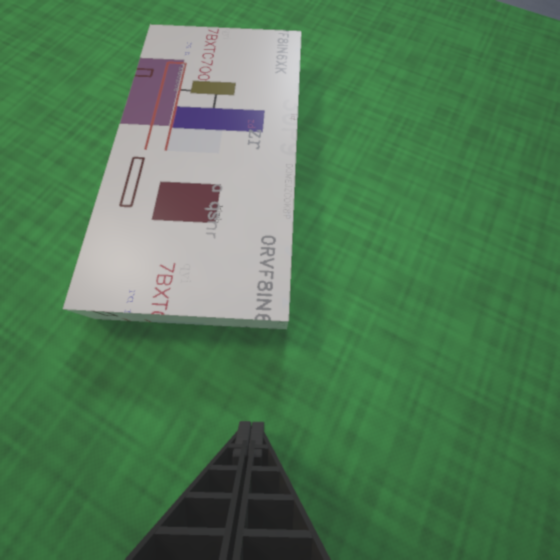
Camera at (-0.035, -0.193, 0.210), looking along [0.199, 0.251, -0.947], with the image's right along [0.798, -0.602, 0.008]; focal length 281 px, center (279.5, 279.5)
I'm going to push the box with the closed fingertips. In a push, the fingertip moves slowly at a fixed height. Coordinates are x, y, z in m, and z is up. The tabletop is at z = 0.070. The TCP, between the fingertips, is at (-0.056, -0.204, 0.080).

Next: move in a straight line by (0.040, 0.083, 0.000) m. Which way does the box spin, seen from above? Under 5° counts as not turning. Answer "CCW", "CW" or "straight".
straight

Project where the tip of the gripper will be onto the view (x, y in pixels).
(222, 233)
